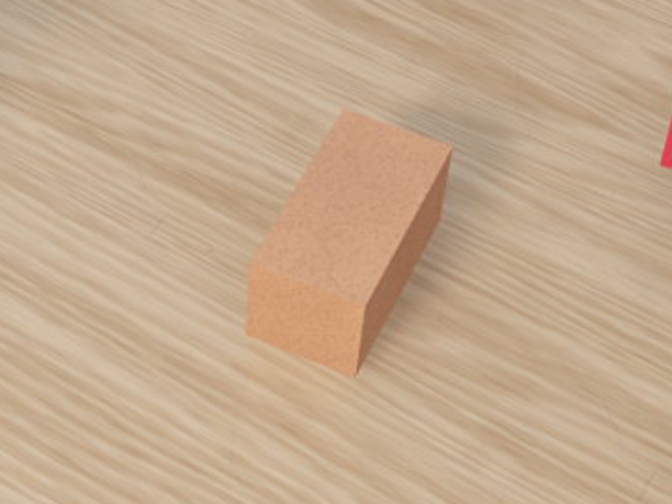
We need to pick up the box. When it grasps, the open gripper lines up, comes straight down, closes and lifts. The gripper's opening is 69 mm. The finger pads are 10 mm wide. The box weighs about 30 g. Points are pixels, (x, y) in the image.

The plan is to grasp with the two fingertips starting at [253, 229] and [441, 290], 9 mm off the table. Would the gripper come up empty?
No
